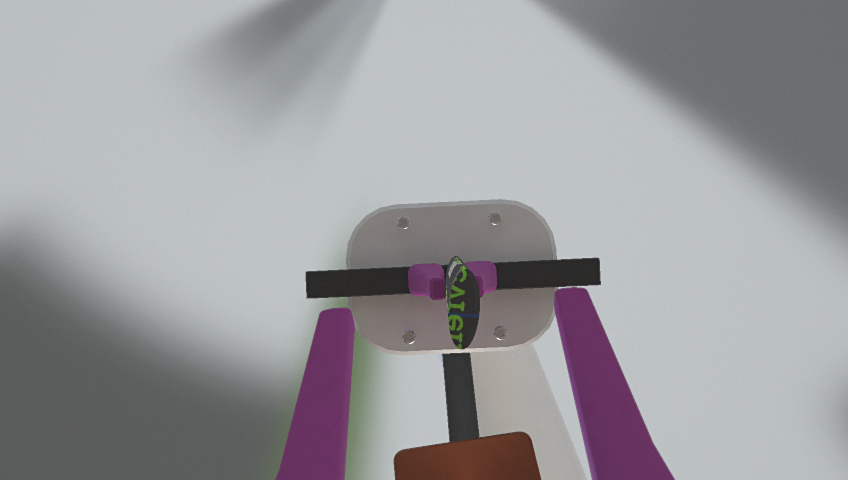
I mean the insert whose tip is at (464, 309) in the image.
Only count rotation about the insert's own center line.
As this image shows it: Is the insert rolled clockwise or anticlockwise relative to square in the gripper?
Clockwise
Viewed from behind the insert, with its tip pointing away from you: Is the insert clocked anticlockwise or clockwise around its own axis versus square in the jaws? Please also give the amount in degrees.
Anticlockwise, 6°
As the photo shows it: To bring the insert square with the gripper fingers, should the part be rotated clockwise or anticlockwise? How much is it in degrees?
Anticlockwise, 6°
